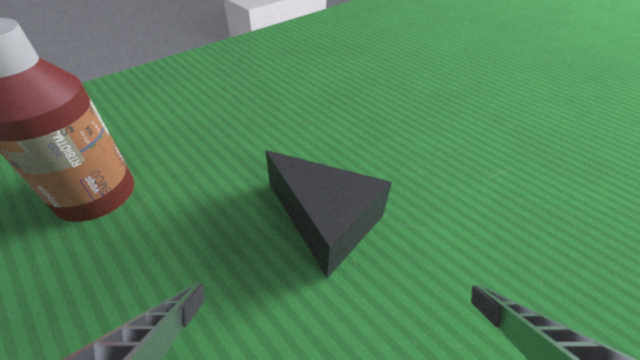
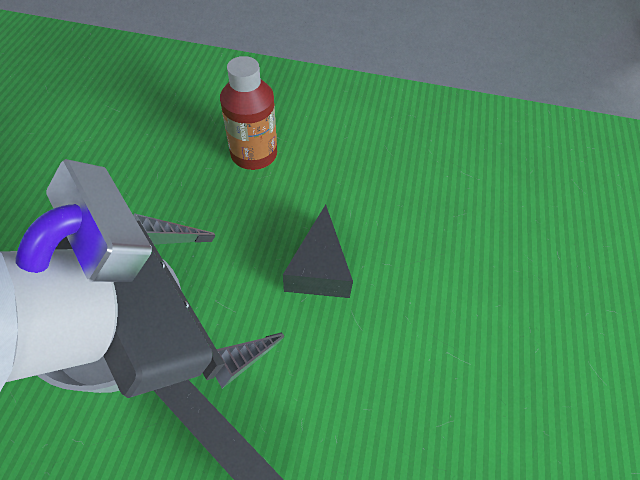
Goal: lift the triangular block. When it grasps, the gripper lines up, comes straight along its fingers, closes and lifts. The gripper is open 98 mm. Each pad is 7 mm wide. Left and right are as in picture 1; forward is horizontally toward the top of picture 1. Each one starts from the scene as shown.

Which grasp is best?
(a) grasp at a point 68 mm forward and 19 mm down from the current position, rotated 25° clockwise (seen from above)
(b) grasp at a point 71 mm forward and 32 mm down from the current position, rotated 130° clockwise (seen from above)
(b)

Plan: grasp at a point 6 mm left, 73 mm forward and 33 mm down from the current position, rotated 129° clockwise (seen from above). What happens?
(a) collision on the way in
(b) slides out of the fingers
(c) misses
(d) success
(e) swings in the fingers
d

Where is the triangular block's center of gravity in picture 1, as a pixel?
(326, 206)

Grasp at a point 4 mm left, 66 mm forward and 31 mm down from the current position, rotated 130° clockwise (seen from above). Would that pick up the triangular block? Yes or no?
Yes

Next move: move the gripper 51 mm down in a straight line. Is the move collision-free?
No.

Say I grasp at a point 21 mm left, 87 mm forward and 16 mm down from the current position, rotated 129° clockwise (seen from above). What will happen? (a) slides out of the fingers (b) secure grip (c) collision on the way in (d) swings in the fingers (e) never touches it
e

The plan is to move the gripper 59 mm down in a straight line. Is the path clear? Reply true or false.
false

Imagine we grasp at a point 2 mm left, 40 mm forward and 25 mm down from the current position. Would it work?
No.

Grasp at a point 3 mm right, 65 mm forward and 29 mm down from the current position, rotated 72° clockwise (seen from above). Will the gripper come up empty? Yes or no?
Yes

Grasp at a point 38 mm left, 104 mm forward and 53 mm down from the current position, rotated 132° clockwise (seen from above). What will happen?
A finger hits the bottle on the way in.

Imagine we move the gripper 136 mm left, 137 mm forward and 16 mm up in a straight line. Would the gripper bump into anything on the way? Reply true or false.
true
